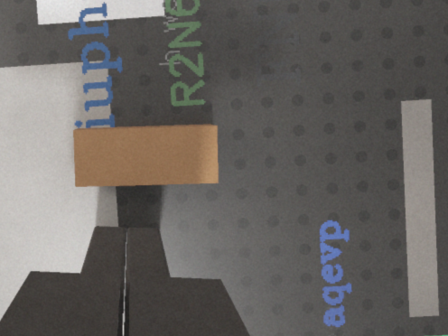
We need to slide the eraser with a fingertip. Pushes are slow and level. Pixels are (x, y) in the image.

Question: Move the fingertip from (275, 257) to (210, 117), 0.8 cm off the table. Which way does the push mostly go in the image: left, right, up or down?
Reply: up

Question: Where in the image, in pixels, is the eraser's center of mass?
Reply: (145, 154)

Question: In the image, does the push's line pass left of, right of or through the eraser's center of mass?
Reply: Right of it

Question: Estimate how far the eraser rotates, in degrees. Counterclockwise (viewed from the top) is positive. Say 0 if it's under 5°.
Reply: 46
